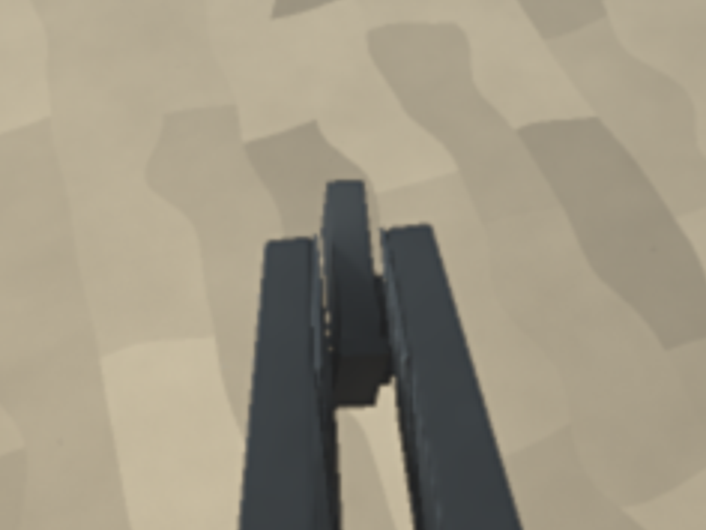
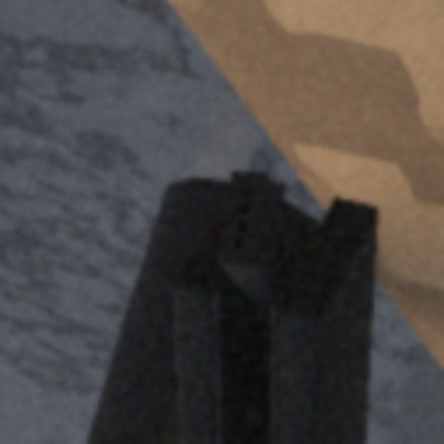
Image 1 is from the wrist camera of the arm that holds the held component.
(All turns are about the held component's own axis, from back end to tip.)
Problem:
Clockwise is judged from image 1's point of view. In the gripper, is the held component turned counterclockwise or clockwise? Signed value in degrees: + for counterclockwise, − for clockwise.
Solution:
-8
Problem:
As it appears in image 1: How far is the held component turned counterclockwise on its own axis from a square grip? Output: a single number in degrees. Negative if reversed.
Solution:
-8
